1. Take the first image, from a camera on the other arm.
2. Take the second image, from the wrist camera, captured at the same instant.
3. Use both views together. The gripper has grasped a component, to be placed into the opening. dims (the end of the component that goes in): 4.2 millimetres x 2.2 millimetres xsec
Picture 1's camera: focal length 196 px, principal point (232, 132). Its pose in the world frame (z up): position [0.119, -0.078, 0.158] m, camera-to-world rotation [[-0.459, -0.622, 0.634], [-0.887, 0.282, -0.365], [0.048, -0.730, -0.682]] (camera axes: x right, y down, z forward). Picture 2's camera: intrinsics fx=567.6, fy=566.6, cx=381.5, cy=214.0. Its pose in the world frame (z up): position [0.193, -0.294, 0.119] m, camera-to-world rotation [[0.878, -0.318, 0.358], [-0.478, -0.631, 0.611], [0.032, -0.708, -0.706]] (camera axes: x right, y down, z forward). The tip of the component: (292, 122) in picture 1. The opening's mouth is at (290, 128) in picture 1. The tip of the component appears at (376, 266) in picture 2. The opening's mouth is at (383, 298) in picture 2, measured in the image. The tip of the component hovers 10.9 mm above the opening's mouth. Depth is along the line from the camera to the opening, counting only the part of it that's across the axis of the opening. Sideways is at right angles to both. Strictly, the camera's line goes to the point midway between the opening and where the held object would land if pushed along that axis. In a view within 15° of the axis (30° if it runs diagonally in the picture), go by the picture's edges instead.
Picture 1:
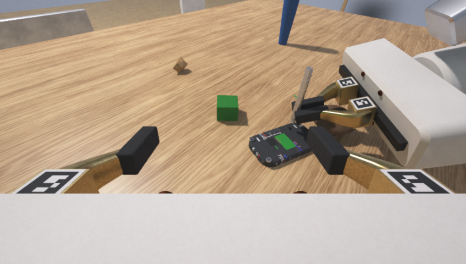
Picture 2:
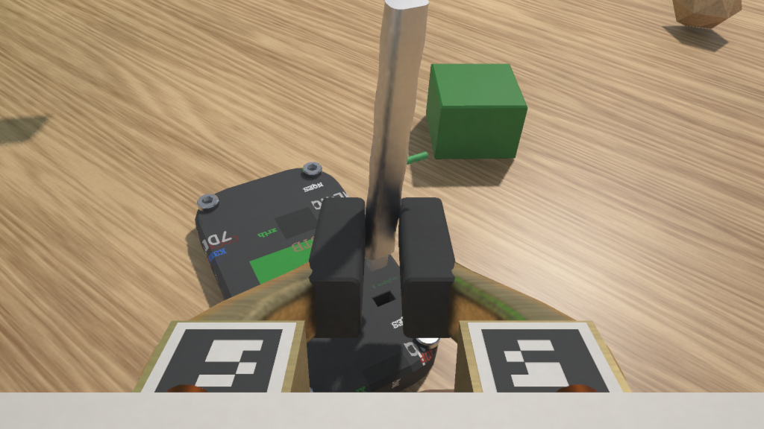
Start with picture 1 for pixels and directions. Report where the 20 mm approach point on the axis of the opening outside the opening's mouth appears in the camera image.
(295, 115)

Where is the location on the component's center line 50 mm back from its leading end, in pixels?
(305, 81)

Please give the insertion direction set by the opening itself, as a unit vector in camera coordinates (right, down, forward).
[-0.05, 0.73, 0.68]

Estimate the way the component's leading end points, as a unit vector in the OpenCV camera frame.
[-0.06, 0.76, 0.65]

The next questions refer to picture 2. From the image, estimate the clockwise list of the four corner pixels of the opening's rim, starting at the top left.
(372, 298), (389, 290), (395, 299), (377, 306)

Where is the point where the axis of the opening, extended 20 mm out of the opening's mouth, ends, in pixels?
(387, 243)

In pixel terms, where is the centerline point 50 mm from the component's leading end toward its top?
(398, 77)

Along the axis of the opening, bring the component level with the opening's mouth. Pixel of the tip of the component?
(375, 295)

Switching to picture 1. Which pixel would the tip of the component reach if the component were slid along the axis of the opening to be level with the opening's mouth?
(290, 129)

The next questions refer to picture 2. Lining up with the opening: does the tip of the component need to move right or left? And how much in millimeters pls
Right, 2.1 mm

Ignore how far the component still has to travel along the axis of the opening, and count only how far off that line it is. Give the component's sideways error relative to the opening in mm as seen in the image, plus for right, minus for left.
-2.1 mm

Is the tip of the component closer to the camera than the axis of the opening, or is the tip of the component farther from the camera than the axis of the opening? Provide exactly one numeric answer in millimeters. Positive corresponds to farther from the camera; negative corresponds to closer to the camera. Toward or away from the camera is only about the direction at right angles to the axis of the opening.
1.0

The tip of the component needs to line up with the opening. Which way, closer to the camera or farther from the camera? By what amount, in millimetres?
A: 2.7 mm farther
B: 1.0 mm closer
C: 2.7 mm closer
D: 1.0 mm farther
B

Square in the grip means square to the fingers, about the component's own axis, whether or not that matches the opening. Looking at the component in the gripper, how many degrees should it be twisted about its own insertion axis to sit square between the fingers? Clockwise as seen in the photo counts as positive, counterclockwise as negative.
29.1°

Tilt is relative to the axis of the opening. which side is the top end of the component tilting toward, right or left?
right

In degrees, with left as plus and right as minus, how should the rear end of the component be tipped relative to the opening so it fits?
+2.8°

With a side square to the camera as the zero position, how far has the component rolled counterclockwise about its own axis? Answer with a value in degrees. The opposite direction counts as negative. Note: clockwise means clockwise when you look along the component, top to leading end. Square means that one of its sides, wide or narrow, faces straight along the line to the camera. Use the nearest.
33.8

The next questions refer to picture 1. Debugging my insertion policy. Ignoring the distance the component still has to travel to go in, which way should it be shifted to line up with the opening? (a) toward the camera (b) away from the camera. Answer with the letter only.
b
